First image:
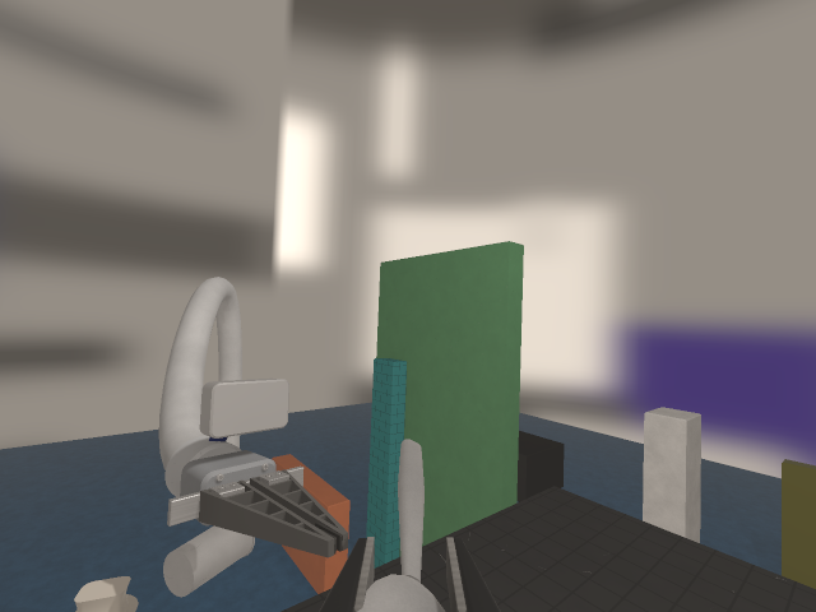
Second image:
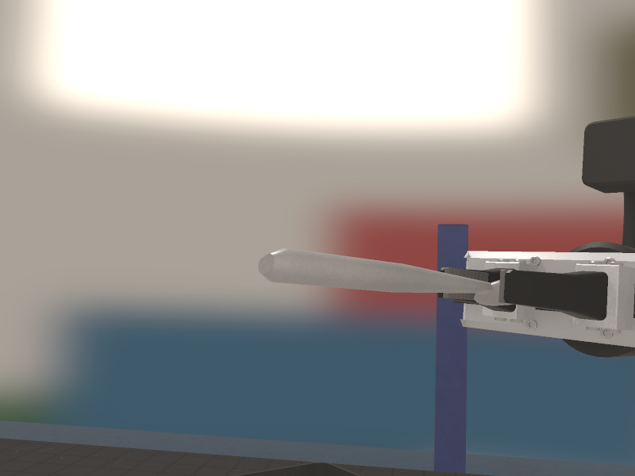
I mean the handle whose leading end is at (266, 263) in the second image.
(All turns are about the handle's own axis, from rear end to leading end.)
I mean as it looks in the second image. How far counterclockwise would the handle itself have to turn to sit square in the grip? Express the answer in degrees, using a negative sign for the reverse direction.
-26
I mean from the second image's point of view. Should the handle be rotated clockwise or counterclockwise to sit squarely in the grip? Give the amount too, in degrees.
Clockwise, 26°
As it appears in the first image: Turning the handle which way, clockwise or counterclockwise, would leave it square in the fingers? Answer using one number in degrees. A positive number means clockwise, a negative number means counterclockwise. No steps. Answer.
-26
